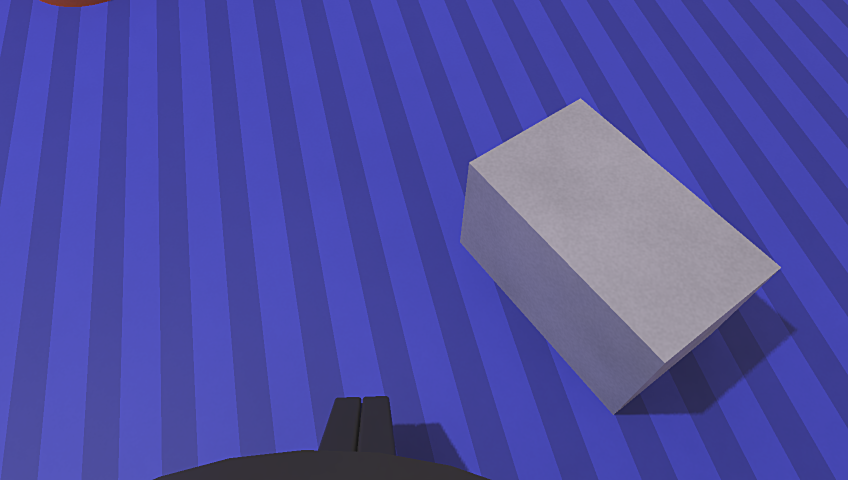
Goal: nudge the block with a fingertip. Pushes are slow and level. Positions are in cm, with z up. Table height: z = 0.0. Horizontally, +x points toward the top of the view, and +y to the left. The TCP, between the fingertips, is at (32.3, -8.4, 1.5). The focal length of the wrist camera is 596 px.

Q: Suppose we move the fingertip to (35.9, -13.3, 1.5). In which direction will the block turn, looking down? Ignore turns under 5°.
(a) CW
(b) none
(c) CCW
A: b

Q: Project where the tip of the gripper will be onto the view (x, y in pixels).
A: (578, 271)

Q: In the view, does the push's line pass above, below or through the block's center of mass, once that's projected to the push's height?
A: Through it
